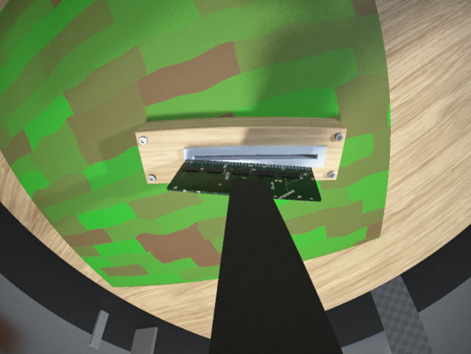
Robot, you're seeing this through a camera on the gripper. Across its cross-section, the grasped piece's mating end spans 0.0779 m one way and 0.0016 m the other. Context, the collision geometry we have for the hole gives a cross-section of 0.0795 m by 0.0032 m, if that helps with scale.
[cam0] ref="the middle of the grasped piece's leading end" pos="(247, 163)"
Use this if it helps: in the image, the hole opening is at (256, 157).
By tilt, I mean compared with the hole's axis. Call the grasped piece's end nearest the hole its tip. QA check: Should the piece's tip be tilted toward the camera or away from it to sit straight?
The tip should be tilted 3° toward the camera.
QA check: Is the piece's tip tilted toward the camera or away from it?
The tip is tilted 3° away from the camera.
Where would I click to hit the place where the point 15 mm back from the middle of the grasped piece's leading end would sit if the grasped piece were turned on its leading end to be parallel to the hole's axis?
(248, 177)
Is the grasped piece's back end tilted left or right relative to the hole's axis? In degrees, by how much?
Left, 7°
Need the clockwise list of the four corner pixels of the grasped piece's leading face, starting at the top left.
(188, 159), (308, 166), (308, 169), (188, 161)
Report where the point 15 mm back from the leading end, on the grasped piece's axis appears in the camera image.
(245, 176)
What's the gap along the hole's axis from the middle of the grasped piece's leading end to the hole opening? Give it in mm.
5.1 mm
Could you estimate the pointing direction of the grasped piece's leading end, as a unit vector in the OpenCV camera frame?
[0.13, -0.51, 0.85]
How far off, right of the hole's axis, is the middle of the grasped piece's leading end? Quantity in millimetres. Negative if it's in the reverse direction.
-6.1
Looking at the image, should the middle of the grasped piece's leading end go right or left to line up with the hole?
Right
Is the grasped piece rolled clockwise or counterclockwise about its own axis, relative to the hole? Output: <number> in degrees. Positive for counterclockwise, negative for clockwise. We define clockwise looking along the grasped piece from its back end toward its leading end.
-1
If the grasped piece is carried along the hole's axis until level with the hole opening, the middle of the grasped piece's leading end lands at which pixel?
(247, 159)
